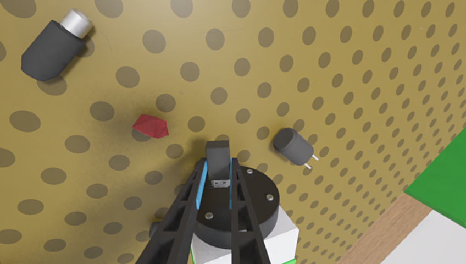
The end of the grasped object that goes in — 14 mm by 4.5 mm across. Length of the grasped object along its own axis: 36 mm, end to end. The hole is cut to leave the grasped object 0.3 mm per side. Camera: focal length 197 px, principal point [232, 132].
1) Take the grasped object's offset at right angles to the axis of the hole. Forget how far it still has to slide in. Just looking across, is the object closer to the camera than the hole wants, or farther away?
closer

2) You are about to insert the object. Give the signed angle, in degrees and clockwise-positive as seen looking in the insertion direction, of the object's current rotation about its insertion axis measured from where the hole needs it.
+20.8°

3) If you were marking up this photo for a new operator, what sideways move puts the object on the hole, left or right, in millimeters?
Left, 4.9 mm

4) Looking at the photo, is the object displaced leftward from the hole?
No

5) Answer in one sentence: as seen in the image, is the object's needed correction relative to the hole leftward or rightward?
Its needed correction is leftward.
